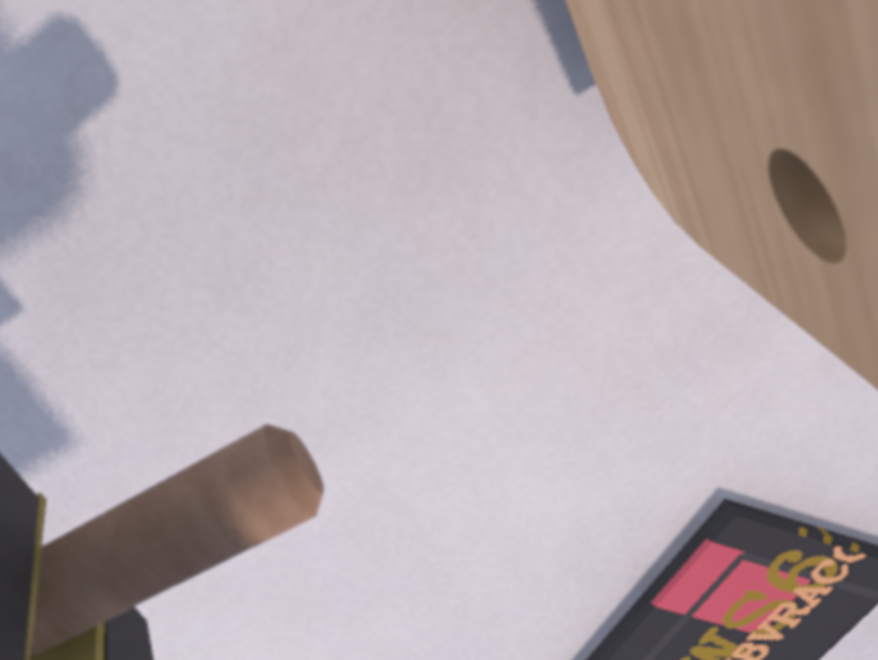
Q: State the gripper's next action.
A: Tilt the held part's back end 3° towards the camera, pivoting on its tip. Then guide it straight in.
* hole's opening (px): (805, 206)
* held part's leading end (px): (307, 461)
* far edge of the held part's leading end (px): (313, 458)
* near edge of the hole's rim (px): (829, 194)
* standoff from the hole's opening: 29 mm
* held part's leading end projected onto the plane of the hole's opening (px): (806, 206)
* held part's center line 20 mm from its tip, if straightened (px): (41, 597)
